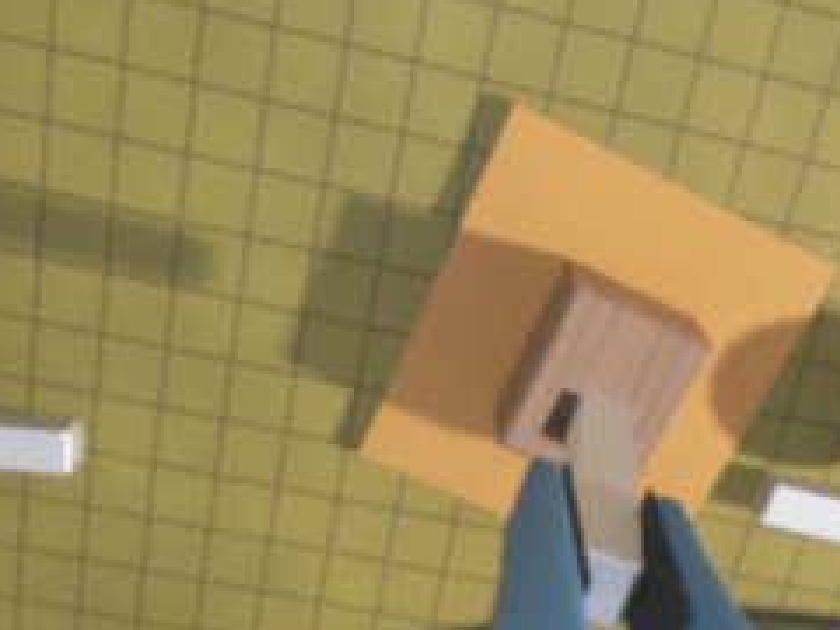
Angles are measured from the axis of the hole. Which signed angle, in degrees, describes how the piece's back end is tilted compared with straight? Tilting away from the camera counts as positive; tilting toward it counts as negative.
-4°
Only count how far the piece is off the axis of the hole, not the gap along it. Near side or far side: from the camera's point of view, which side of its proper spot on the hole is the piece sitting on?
Near side
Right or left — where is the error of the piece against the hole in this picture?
Right
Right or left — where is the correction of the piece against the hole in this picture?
Left
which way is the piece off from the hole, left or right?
right
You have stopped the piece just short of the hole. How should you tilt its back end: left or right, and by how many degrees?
Right, 5°
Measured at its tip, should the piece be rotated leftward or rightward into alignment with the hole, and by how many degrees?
Leftward, 5°
